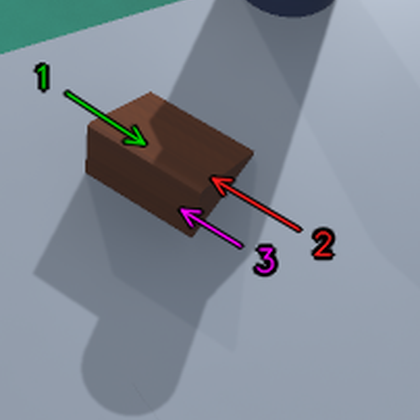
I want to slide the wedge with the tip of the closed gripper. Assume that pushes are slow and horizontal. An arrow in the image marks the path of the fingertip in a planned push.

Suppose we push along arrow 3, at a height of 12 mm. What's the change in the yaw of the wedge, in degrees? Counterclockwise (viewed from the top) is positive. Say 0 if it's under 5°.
-9
